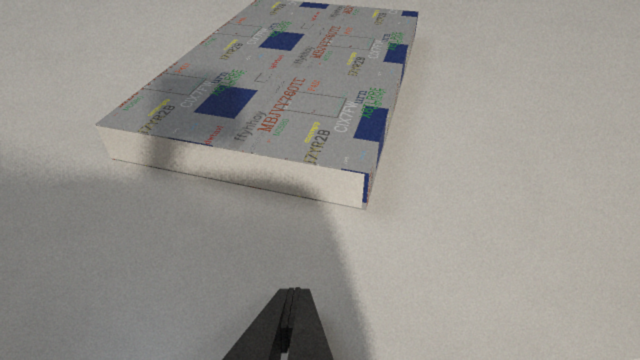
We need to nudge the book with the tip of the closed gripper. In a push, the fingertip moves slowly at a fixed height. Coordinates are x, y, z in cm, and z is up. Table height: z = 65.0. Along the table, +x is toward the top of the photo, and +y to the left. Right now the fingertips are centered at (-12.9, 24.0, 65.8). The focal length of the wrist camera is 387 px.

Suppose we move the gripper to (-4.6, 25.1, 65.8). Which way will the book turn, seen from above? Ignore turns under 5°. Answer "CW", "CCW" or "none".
none

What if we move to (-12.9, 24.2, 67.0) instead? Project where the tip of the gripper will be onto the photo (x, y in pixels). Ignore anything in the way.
(286, 277)

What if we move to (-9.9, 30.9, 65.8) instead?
(124, 233)
